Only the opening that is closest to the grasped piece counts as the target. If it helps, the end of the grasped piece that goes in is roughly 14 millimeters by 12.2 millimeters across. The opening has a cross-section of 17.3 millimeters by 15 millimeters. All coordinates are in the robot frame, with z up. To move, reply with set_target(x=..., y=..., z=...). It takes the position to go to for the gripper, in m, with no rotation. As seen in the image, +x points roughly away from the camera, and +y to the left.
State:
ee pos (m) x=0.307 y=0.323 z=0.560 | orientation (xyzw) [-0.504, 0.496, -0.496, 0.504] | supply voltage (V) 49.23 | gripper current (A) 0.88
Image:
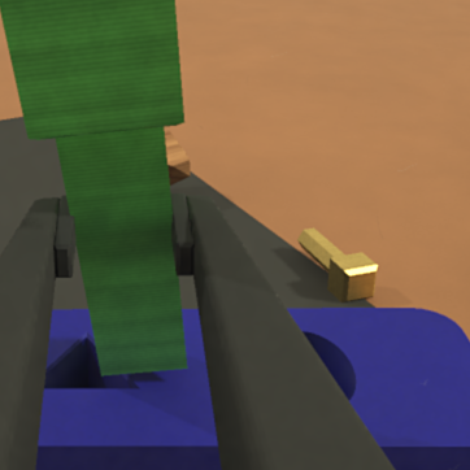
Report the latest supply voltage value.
49.23 V

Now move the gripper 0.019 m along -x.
set_target(x=0.288, y=0.323, z=0.560)
